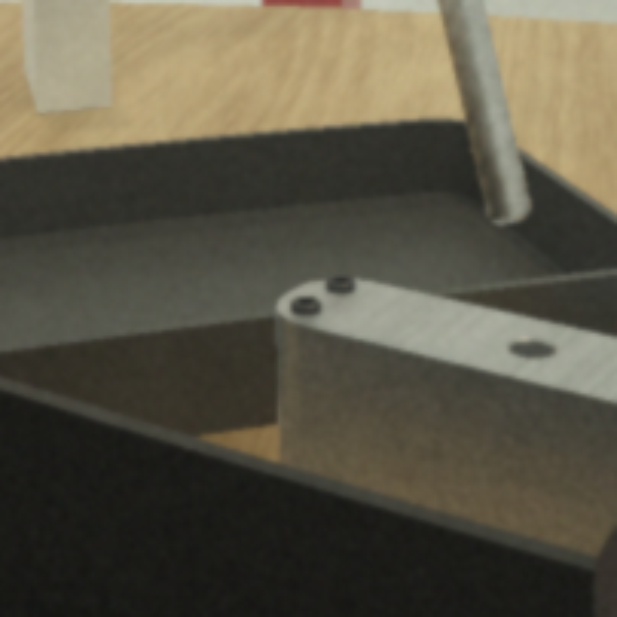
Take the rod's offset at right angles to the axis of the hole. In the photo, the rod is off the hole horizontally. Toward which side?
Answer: The left side
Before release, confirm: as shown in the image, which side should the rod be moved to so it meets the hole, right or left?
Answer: Right
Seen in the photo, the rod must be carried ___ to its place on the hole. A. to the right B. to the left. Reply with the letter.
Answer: A
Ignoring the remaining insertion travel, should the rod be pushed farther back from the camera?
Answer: Yes.
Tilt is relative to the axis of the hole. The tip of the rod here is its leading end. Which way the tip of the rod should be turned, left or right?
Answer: It should be turned to the left.
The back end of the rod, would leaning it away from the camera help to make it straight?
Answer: No
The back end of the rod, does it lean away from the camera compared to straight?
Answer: Yes
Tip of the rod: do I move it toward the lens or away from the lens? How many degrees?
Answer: Away from the lens, 7.4°
